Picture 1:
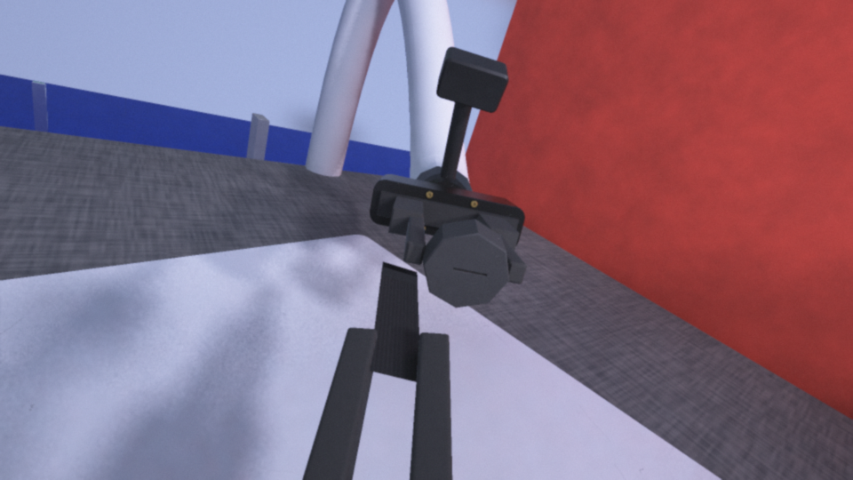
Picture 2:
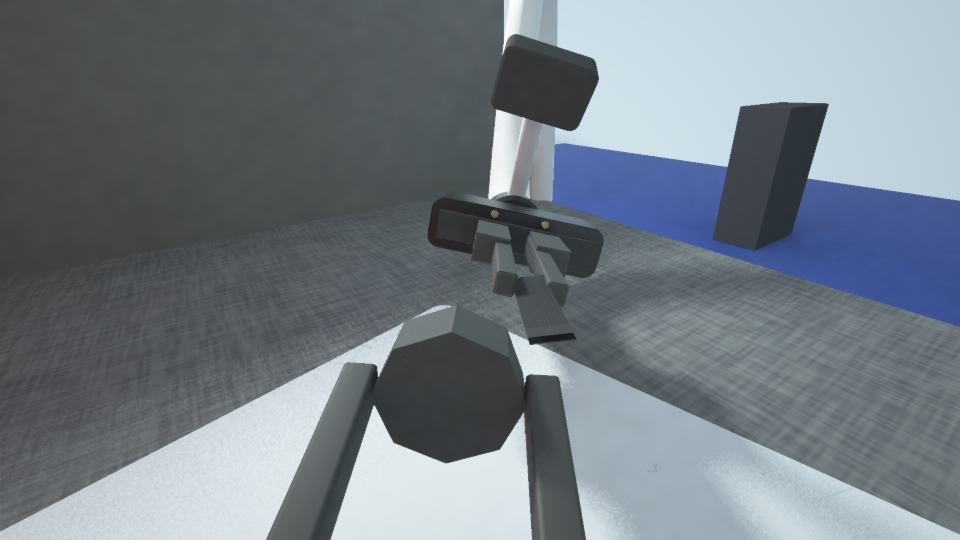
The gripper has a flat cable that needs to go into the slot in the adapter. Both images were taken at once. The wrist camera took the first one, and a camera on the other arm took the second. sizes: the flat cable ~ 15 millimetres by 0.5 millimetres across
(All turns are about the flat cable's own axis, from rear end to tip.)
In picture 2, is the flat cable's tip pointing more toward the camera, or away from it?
toward

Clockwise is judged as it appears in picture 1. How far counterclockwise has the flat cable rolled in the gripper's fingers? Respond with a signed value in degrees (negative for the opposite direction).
-18

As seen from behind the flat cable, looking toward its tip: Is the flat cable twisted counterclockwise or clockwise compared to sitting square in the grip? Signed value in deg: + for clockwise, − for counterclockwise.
18
